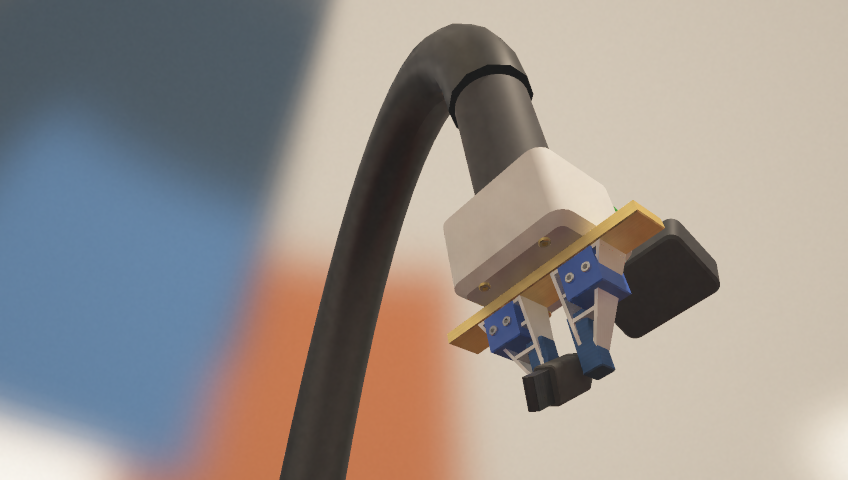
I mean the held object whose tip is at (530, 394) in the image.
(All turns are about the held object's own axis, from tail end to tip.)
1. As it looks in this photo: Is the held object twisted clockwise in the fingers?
yes
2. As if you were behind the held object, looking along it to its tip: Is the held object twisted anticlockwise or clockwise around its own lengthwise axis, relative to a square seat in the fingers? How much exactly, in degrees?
22.9° anticlockwise
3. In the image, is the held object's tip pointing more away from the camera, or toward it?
toward
